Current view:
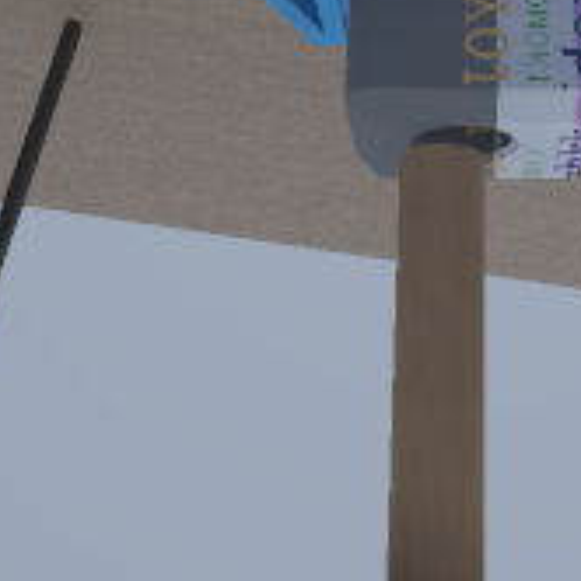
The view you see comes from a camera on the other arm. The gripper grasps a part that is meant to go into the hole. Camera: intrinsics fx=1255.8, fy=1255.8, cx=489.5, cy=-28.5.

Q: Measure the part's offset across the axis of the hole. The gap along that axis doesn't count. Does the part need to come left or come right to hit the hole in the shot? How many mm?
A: Right, 2.3 mm

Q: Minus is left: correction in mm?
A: 2.3 mm

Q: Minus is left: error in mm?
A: -2.3 mm
